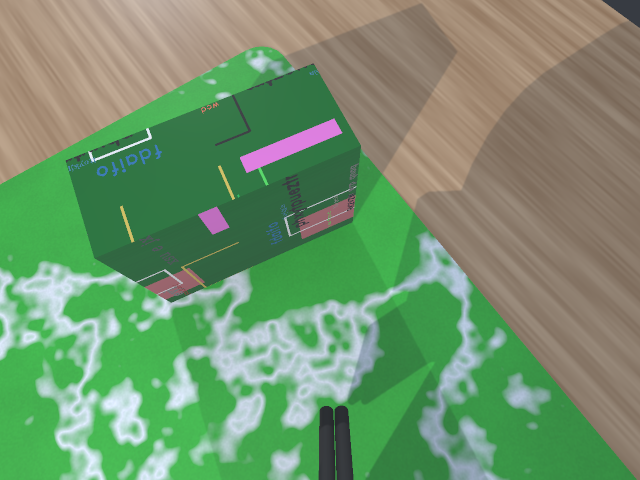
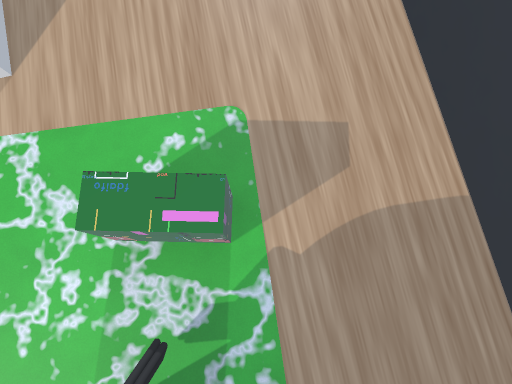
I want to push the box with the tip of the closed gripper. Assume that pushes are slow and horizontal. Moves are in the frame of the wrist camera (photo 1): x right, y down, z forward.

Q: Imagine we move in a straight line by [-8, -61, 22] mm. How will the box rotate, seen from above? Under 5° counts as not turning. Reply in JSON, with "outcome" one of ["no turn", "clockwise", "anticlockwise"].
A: {"outcome": "anticlockwise"}

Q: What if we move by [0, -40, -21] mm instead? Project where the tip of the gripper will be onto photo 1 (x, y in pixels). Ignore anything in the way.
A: [337, 270]
